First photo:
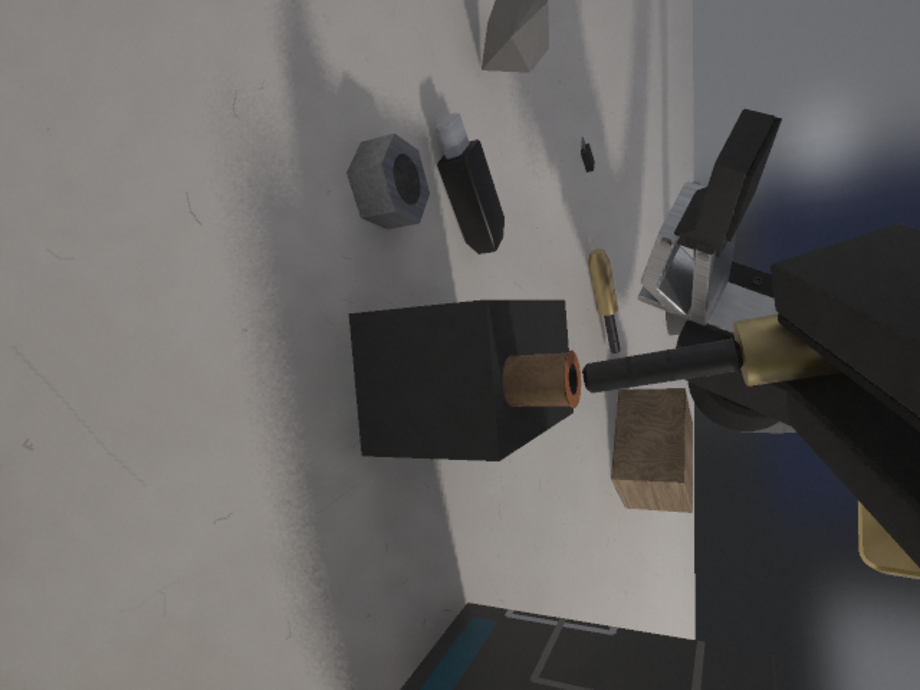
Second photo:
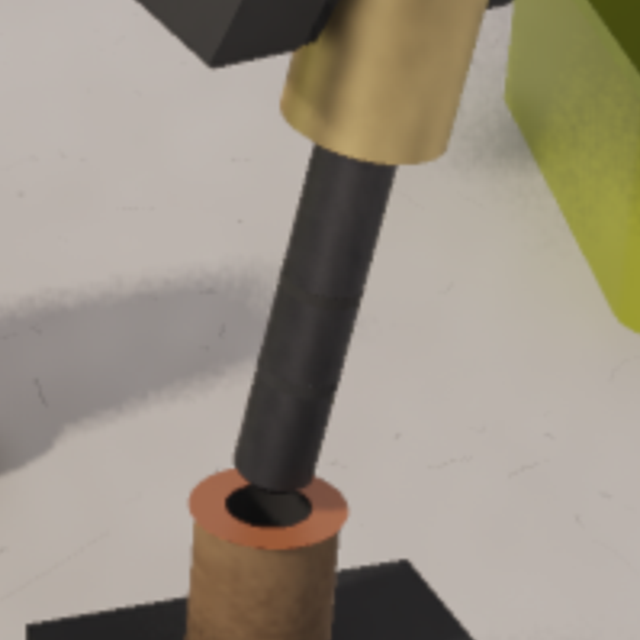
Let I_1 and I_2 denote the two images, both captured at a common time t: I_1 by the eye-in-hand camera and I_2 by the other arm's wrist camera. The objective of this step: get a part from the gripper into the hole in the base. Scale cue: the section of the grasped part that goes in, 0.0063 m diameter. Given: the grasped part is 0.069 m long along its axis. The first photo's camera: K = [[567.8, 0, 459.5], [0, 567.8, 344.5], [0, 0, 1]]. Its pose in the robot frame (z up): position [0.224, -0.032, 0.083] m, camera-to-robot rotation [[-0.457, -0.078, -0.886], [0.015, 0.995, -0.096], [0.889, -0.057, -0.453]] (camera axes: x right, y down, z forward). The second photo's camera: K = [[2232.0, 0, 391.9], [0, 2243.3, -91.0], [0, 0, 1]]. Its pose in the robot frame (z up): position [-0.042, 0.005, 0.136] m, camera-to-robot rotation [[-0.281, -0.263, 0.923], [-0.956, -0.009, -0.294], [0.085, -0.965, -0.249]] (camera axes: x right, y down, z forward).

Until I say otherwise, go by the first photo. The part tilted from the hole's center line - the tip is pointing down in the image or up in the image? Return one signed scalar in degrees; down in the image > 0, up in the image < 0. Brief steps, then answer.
Tip at (584, 379)
30 mm back along its center line: (740, 353)
If it were straight, that would be at (744, 374)
The difference has a component of 20.9 px up in the image
At about 5.3 px/mm, that's 20.9 / 5.3 = 3.9 mm
Its tail end leans asin(3.9 / 30) = 7° that way, so its tip points down in the image
Answer: 7

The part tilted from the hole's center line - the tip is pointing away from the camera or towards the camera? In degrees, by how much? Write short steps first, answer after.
If it were straight, the part would be seen about 75° from end-on
It's seen about 81° from end-on
Its tail end leans 81 - 75 = 6° away from the camera, so its tip points towards the camera
Answer: towards, 6 degrees
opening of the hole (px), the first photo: (573, 379)
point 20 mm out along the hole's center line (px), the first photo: (673, 376)
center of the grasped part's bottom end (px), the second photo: (270, 477)
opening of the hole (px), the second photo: (268, 506)
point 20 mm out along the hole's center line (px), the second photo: (287, 263)
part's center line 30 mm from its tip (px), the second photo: (363, 123)
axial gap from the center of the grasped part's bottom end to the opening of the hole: 2.5 mm
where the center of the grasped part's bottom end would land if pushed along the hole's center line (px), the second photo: (268, 507)
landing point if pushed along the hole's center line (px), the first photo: (573, 379)
